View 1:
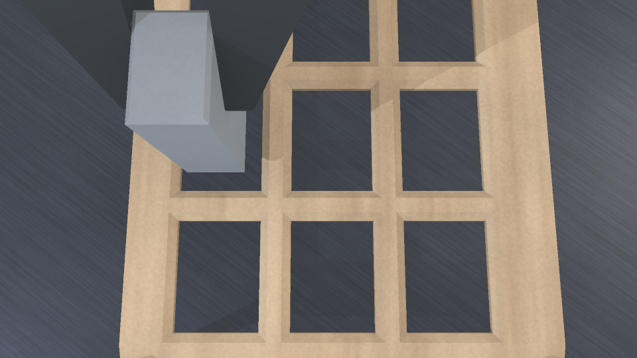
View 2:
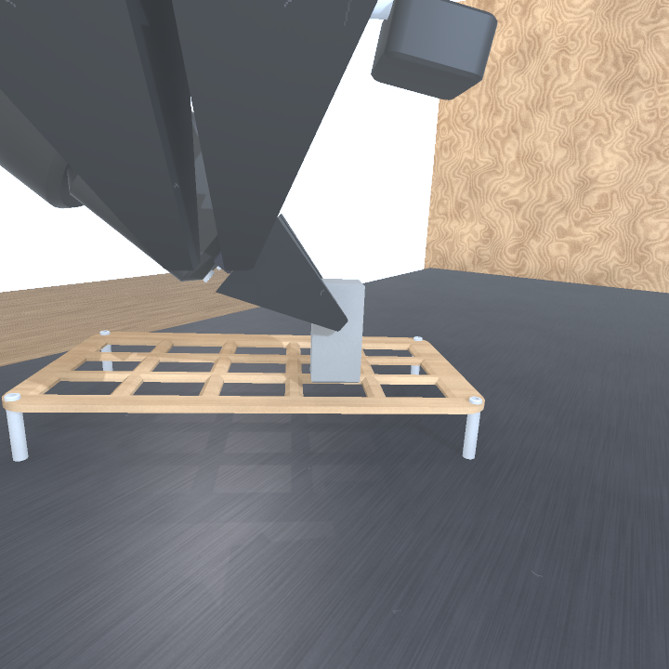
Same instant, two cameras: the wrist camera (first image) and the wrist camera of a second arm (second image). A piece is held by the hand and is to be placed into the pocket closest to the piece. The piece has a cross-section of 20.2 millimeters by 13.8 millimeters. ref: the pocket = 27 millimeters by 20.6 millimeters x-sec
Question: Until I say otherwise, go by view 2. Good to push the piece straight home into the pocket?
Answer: Yes. It's lined up and straight, so slide it straight in.
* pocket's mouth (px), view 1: (221, 137)
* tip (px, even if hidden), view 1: (218, 132)
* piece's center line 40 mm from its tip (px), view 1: (171, 68)
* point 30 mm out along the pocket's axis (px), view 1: (191, 97)
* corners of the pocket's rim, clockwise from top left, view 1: (183, 86), (262, 86), (260, 190), (177, 190)
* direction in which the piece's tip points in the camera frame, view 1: [0.00, 0.18, 0.98]
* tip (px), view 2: (334, 377)
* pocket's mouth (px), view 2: (334, 385)
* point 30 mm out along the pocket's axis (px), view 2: (337, 317)
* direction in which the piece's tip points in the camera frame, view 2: [-0.04, 0.96, 0.26]
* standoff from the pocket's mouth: 3.7 mm
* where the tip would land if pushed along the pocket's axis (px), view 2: (333, 385)
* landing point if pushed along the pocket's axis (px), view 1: (221, 136)

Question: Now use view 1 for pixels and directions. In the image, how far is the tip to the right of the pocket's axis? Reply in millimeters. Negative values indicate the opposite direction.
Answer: 0.0

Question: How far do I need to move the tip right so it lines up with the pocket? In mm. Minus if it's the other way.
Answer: 0.0
